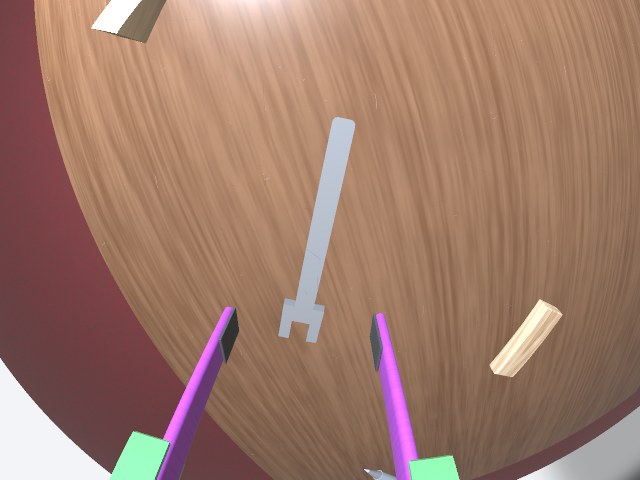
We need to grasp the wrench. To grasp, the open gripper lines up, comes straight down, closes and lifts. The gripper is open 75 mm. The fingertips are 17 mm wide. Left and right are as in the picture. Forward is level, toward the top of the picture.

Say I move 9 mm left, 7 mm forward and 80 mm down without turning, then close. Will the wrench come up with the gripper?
Yes

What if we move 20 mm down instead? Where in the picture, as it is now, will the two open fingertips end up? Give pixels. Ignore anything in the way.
(245, 300) and (367, 305)

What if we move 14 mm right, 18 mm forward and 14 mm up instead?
(252, 308) and (404, 313)

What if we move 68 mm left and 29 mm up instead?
(116, 337) and (237, 358)

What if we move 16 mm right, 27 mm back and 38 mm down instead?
(278, 318) and (383, 321)

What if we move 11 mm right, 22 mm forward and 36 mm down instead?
(264, 258) and (384, 262)

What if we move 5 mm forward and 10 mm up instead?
(231, 321) and (374, 328)

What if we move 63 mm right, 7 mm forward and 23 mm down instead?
(347, 290) and (461, 290)
